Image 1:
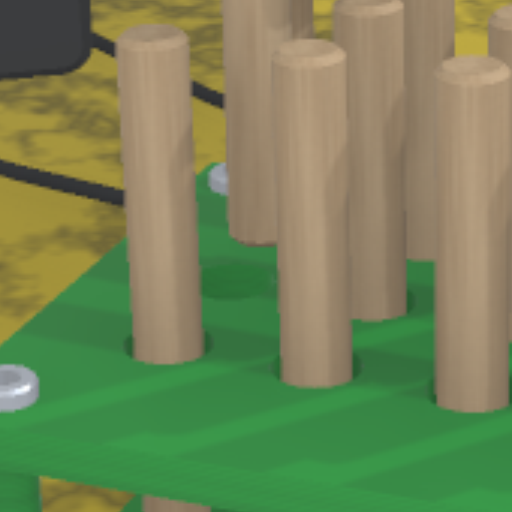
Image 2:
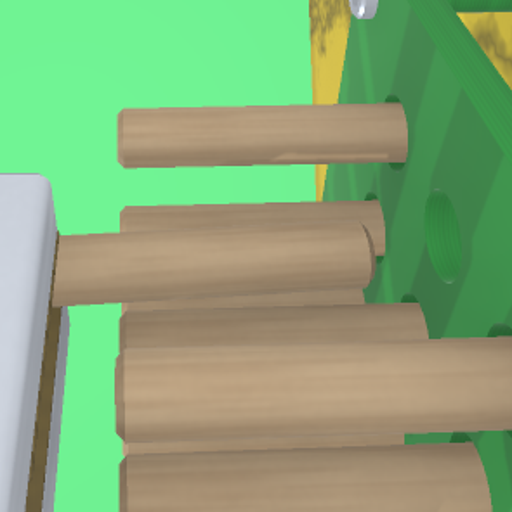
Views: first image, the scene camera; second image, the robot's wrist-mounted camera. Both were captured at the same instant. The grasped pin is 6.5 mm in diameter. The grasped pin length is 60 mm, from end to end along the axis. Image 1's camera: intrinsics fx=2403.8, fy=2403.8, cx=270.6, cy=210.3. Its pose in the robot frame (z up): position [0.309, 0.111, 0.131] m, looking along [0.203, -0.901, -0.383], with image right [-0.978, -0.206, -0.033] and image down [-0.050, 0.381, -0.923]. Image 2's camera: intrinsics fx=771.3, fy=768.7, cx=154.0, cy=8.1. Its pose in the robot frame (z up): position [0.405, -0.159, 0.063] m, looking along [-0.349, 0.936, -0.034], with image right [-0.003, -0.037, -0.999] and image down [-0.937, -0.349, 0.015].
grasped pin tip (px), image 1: (262, 238)
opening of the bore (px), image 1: (231, 281)
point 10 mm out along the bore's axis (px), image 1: (227, 187)
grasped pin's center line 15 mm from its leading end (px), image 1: (258, 89)
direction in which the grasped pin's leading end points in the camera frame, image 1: [0.02, 0.94, 0.35]
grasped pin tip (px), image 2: (366, 253)
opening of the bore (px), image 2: (441, 235)
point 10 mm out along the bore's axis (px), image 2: (336, 238)
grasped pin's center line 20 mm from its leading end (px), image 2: (164, 264)
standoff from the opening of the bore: 6.0 mm
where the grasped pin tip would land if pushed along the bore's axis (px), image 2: (426, 251)
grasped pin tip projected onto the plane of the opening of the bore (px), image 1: (264, 294)
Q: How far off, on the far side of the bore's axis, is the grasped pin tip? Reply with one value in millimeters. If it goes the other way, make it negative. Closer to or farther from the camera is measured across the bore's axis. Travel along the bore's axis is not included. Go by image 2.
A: 4.5
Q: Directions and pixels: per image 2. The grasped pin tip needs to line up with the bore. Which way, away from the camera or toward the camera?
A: toward
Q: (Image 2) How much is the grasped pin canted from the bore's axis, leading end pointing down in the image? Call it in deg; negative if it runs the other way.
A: -2
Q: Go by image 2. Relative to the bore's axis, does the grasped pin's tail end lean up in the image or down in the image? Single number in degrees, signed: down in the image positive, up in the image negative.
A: 2
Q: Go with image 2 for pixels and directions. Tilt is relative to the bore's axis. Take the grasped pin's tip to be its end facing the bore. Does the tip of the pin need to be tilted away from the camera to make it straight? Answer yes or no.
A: no
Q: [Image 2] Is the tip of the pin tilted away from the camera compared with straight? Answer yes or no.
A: yes
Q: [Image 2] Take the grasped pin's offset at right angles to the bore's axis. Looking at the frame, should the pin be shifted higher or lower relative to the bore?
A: Higher
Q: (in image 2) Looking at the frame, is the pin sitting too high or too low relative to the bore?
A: Too low
